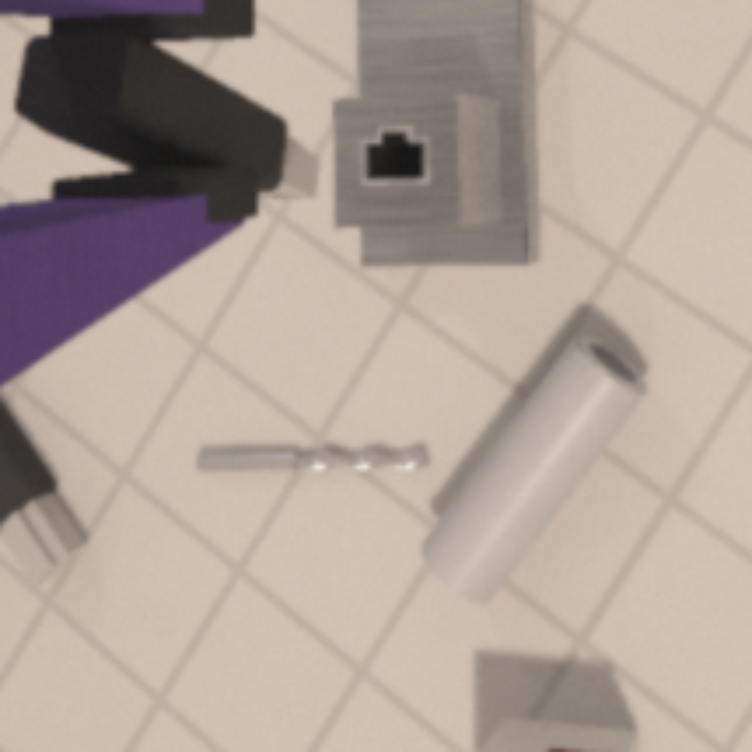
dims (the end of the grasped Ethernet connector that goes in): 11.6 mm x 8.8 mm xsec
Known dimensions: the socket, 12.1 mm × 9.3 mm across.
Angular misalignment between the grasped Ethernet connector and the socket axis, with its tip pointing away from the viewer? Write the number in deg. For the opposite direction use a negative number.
-1
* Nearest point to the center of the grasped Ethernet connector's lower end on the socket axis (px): (285, 159)
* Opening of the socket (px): (395, 161)
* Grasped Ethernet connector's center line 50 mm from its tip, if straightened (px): (93, 181)
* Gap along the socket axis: 45.5 mm
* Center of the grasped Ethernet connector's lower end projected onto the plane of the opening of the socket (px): (395, 177)
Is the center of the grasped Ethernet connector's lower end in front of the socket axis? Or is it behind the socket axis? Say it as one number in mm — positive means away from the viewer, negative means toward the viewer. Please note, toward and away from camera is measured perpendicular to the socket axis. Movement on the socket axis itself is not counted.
0.0
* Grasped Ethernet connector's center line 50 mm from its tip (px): (96, 86)
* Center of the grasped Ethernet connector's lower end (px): (285, 178)
